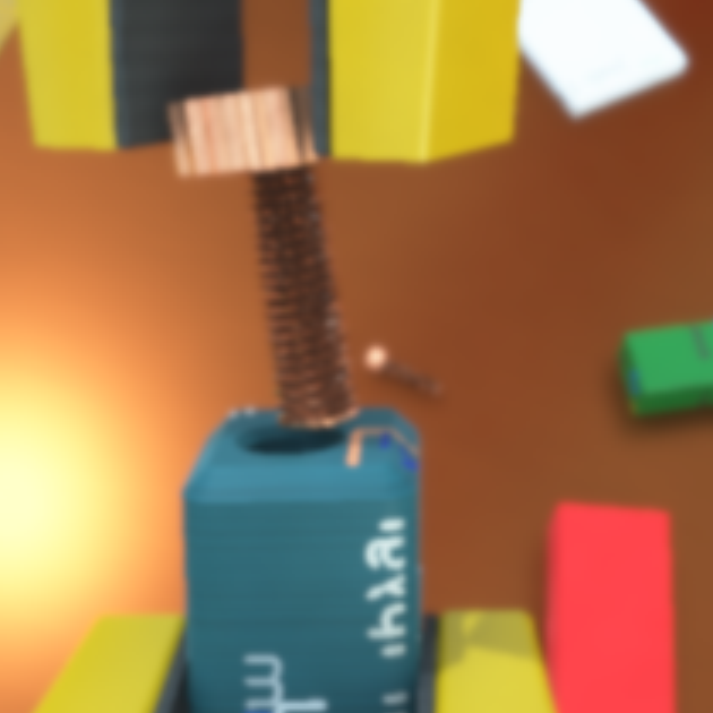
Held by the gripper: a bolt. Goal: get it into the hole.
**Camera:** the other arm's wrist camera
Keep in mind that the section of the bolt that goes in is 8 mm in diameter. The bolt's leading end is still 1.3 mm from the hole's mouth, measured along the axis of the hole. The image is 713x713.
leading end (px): (319, 418)
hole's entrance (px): (290, 438)
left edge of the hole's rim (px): (244, 440)
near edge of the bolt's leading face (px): (319, 427)
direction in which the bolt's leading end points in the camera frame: [0.13, 0.98, 0.13]
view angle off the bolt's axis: 78 degrees
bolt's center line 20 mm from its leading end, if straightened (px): (314, 211)
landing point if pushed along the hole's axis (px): (319, 432)
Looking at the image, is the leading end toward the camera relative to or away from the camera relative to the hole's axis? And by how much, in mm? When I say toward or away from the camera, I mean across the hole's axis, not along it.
2 mm away
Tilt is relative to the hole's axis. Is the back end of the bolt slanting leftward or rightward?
It slants leftward.
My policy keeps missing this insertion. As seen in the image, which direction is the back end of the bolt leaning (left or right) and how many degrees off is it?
Left, 7 degrees
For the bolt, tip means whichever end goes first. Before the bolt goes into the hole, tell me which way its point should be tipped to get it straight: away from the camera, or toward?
Away
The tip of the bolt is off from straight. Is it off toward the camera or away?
toward
